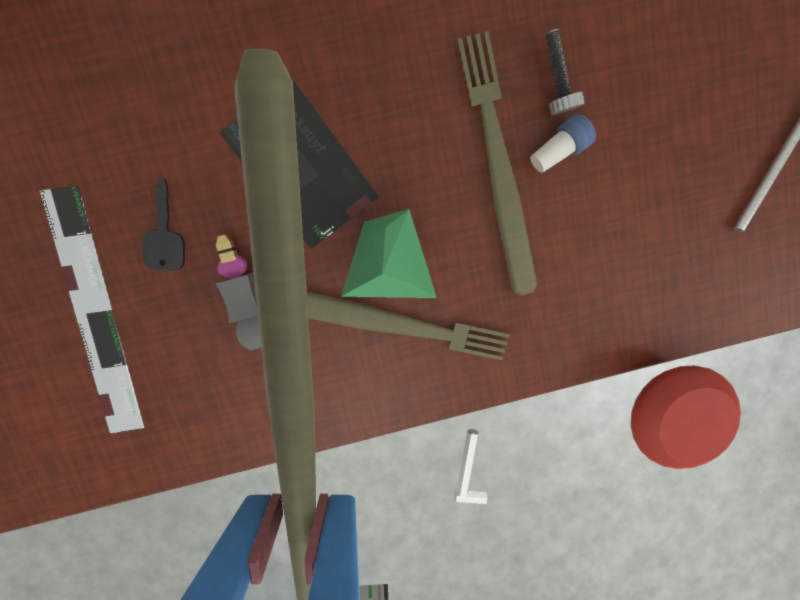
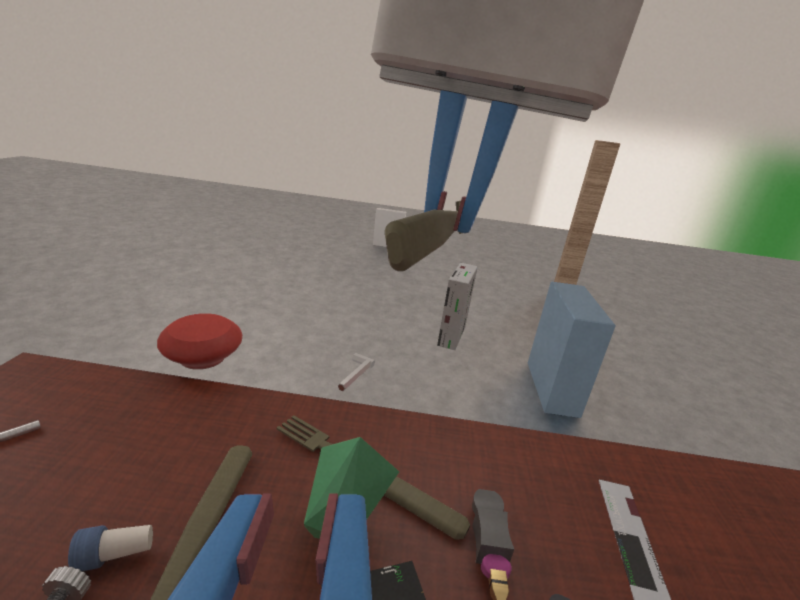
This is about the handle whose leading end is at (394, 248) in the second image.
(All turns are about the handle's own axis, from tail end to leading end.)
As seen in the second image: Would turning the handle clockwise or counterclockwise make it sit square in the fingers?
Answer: clockwise
